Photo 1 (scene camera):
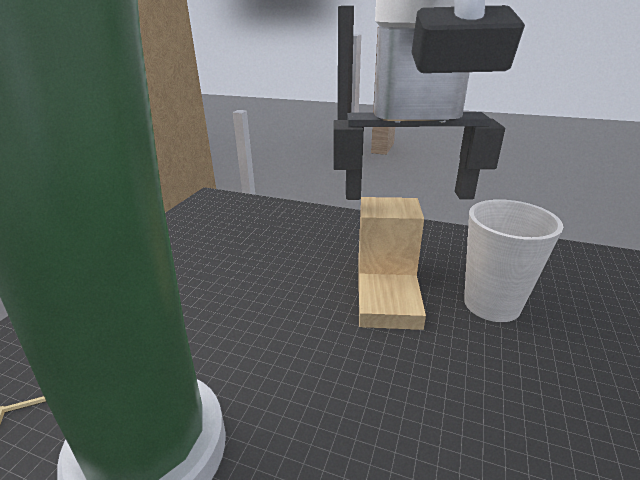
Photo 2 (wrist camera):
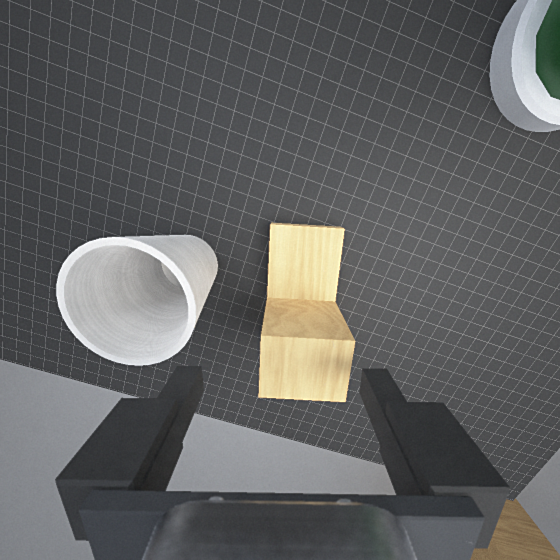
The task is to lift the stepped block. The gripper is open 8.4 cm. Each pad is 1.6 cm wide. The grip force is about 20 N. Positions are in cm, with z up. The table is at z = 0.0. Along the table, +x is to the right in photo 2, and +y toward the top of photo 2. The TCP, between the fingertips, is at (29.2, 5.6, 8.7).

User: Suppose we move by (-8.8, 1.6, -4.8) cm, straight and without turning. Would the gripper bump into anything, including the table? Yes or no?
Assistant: Yes
